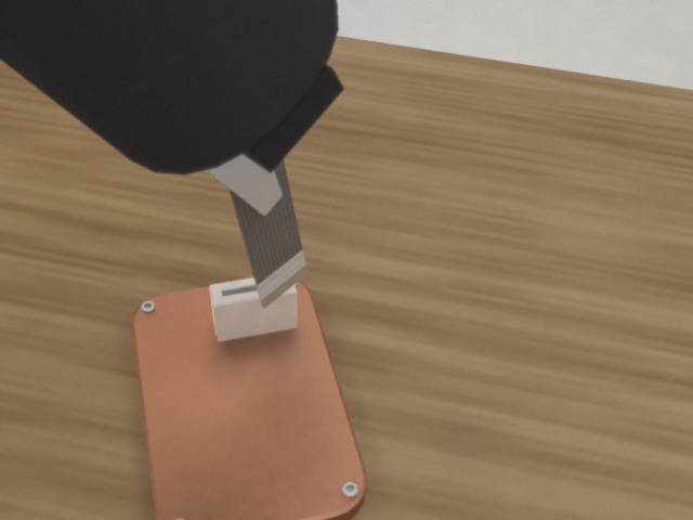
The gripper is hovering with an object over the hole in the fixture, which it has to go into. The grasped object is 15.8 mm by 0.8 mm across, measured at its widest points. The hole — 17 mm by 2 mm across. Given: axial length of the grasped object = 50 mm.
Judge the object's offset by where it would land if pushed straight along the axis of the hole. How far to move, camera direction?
6.7 mm away from the camera.
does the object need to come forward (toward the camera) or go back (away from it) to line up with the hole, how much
back, 6.7 mm
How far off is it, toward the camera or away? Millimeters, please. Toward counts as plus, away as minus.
+6.7 mm
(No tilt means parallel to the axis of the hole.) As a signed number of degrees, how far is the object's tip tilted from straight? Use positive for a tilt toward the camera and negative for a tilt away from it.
-4°
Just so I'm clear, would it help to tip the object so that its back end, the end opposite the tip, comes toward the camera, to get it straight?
No
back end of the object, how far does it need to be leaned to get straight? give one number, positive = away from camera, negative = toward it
+4°
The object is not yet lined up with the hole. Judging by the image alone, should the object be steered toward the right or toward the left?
Toward the left
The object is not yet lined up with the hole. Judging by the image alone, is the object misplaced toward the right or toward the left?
Toward the right
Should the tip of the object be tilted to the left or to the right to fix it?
The tip should be tilted to the left.
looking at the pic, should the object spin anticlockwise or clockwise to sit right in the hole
clockwise
